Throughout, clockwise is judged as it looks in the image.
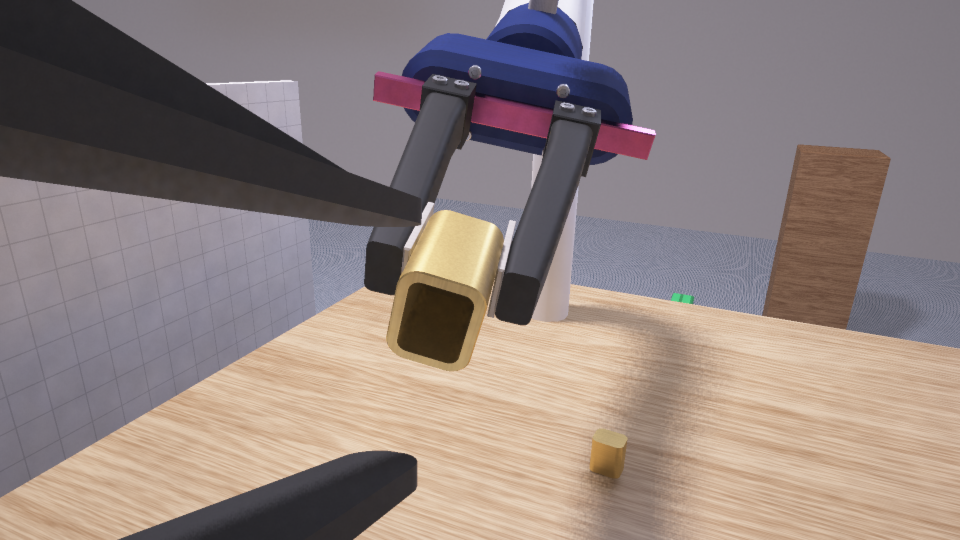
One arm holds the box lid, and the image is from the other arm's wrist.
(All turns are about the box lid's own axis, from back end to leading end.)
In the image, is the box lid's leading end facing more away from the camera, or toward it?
Toward
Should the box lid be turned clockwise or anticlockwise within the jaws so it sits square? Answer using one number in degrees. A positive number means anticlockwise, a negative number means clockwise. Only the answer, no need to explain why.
5
